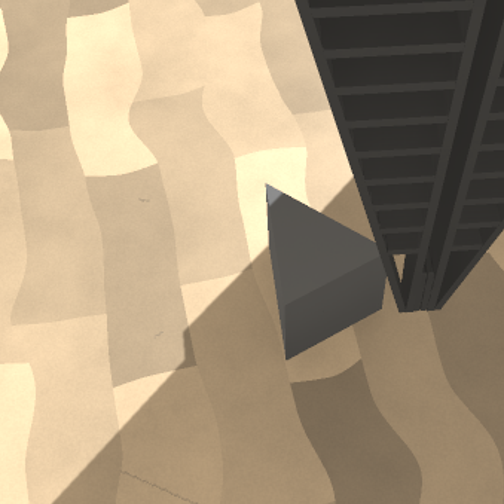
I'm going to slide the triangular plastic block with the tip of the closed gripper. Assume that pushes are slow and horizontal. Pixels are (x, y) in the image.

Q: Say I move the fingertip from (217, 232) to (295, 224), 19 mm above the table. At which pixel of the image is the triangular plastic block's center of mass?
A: (312, 275)

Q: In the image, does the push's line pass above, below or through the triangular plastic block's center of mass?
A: Above it

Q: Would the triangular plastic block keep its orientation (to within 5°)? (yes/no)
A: no
